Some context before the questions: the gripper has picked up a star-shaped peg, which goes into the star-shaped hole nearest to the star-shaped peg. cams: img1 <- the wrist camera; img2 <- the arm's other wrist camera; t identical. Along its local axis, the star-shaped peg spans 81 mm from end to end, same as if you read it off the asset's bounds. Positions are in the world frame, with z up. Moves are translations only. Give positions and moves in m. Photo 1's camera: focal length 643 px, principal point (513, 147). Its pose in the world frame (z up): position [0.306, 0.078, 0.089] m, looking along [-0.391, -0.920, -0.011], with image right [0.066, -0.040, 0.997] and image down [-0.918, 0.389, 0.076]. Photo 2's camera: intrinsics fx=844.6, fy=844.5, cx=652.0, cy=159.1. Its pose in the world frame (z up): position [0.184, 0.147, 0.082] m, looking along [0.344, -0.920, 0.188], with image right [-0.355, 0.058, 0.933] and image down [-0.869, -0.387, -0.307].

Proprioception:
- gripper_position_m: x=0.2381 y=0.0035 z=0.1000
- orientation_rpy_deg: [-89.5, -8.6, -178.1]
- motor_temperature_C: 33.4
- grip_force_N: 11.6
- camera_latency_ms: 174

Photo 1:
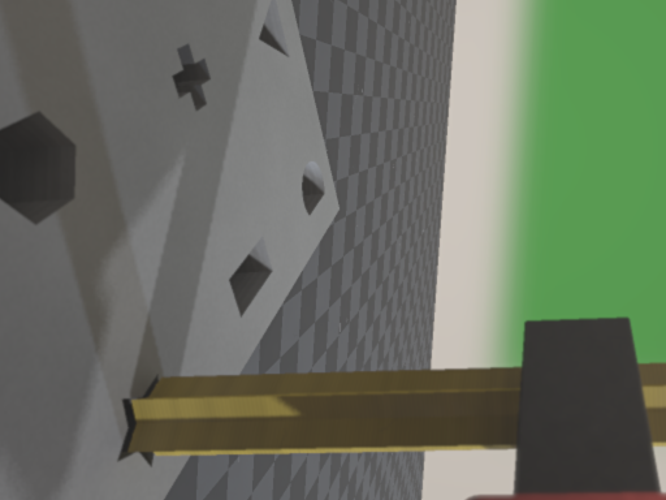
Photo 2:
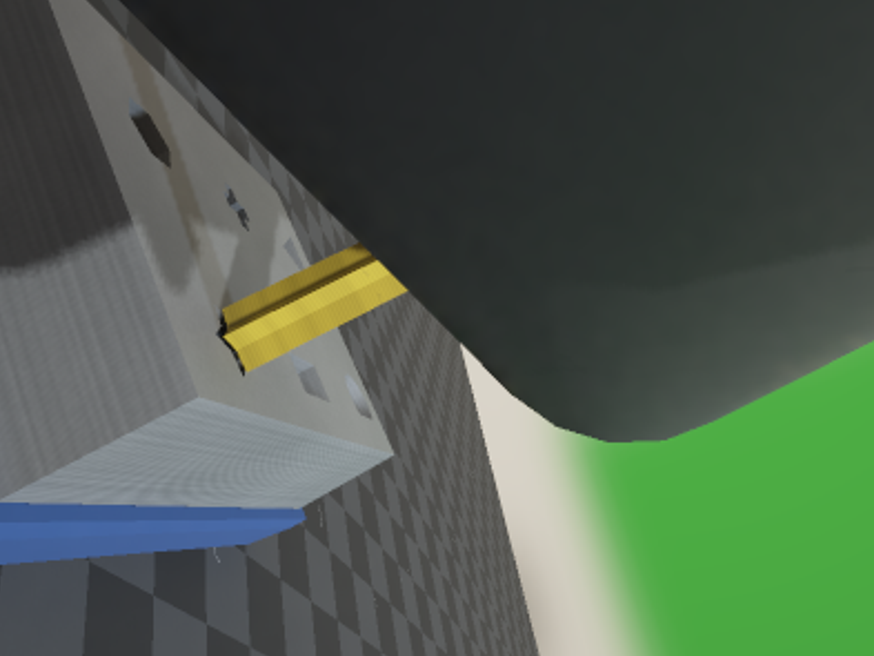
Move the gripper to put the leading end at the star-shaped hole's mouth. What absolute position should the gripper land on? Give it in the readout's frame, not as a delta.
x=0.2381 y=0.0043 z=0.0997

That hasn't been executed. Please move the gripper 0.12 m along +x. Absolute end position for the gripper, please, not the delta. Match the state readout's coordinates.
x=0.3581 y=0.0035 z=0.1000
